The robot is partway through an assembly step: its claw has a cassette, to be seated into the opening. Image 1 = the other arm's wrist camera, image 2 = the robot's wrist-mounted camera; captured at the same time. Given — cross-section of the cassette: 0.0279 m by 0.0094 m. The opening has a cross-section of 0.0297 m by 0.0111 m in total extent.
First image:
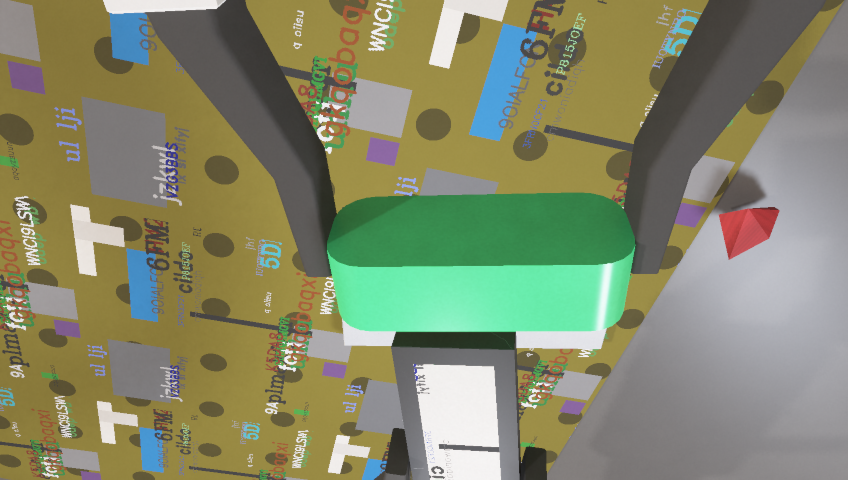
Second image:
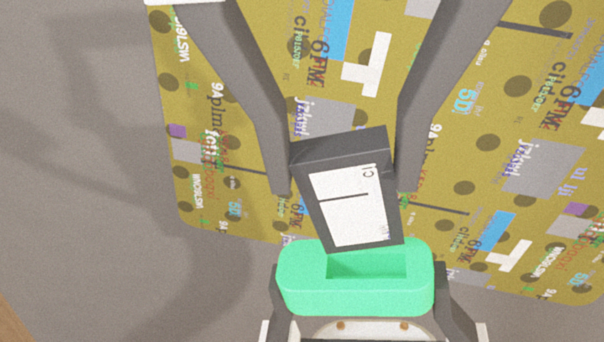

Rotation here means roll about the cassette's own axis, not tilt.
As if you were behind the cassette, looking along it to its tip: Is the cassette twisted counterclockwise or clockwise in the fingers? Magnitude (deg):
3° counterclockwise
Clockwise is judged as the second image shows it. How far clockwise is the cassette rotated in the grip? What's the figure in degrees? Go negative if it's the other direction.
-3
